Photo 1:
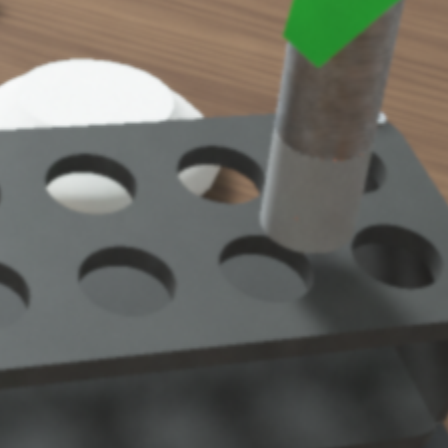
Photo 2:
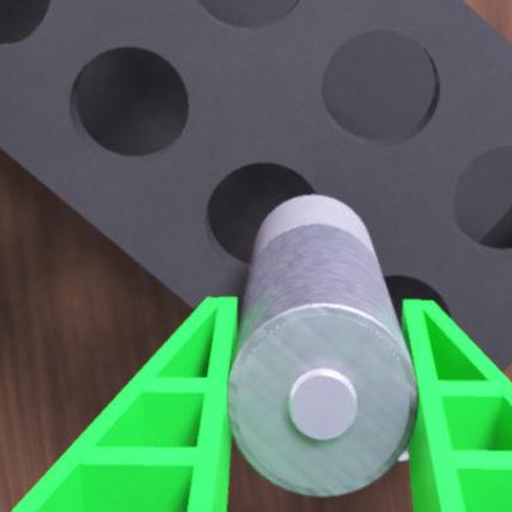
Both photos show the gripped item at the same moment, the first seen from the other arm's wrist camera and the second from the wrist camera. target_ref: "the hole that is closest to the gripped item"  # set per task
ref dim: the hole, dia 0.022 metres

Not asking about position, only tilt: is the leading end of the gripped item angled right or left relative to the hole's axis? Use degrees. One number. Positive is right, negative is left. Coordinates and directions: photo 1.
5.6
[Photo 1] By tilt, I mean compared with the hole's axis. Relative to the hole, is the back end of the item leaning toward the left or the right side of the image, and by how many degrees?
Toward the left side, 5.6 degrees
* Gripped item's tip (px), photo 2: [312, 253]
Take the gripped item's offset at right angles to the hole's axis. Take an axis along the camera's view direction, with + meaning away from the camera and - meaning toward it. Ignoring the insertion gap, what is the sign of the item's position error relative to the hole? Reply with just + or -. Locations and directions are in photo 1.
+
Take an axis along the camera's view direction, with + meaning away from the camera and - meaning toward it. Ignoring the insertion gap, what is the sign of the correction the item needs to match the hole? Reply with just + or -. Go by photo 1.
-
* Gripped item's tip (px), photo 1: [306, 224]
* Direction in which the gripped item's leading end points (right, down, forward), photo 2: [-0.01, 0.01, 1.00]
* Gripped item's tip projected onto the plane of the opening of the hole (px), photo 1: [297, 254]
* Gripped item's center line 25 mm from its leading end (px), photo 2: [315, 291]
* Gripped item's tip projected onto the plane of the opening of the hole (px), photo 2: [311, 237]
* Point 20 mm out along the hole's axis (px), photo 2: [261, 255]
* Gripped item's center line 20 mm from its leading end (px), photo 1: [320, 152]
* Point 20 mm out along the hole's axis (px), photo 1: [286, 201]
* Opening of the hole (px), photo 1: [266, 267]
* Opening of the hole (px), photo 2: [263, 220]
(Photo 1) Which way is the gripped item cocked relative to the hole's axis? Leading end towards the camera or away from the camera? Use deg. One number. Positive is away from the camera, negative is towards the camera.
-0.8
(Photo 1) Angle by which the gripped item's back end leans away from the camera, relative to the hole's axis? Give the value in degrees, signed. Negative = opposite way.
0.8
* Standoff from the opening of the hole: 9.5 mm
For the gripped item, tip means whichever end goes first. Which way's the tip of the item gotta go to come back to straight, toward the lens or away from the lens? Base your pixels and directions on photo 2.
Toward
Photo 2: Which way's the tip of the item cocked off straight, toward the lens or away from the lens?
Away
